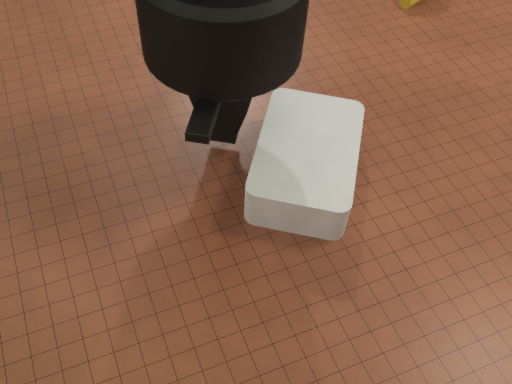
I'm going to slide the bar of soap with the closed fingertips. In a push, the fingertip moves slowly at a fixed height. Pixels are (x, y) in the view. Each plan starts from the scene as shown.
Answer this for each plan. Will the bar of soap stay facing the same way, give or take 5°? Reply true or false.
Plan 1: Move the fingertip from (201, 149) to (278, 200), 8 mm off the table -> false
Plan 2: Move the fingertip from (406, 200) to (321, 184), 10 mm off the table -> false
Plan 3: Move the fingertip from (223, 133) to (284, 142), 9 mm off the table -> false
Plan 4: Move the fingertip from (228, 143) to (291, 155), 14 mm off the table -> true
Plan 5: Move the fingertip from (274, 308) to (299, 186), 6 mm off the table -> true
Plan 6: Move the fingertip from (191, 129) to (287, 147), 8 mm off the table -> false
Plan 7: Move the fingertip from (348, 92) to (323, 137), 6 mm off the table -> true
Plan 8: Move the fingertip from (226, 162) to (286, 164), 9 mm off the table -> true
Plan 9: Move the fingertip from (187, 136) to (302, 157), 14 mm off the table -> true
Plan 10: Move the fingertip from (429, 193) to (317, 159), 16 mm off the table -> true
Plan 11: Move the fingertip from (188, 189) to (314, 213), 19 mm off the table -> false
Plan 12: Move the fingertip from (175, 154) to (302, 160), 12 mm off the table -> true
